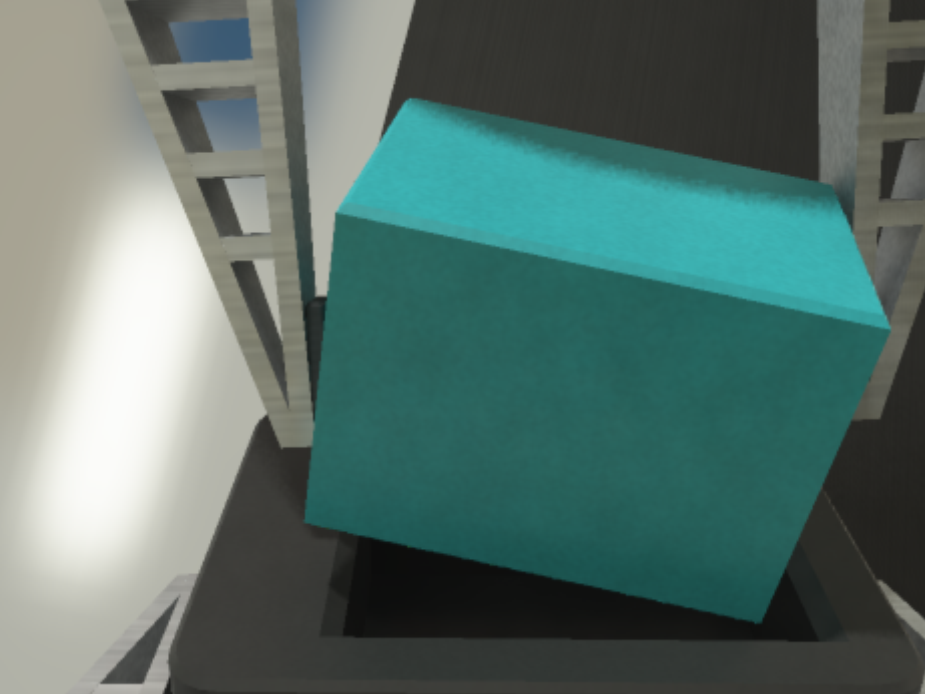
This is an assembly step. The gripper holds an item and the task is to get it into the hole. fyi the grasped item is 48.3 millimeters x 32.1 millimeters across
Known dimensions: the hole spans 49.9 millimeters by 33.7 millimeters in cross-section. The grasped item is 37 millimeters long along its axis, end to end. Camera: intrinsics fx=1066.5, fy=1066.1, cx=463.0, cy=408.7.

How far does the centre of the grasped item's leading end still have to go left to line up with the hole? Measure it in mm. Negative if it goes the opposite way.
-3.4

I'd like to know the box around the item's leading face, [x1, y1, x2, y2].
[313, 376, 749, 621]

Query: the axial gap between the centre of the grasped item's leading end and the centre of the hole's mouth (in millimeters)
5.7

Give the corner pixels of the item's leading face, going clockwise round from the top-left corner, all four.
(374, 376), (730, 453), (749, 621), (313, 525)

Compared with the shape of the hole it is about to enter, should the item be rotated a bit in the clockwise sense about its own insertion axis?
No

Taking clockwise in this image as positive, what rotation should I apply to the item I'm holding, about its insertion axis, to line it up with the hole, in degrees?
-7°

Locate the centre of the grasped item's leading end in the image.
(541, 486)

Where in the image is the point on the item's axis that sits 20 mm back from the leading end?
(579, 339)

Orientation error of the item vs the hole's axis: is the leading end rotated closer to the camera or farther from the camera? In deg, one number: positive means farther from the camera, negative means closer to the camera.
+7

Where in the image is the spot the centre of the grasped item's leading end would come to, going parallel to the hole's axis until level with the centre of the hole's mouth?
(539, 527)

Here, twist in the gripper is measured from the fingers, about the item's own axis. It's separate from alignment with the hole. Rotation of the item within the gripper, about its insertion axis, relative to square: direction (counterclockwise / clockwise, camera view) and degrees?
clockwise, 9°

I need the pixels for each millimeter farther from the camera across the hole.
4.7

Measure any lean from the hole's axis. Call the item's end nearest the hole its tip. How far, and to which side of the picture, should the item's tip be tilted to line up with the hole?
9° to the right

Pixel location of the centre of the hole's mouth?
(568, 536)

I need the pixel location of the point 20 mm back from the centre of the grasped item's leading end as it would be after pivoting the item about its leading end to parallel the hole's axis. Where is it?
(549, 326)

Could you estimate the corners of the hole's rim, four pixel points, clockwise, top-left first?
(367, 464), (747, 467), (824, 629), (340, 624)

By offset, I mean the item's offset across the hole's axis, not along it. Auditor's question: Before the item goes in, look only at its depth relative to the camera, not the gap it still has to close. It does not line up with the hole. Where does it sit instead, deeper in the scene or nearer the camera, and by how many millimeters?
Deeper in the scene, 1.6 mm

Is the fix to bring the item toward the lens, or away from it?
Toward the lens, 1.6 mm.

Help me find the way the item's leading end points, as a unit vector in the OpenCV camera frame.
[-0.16, 0.82, 0.56]
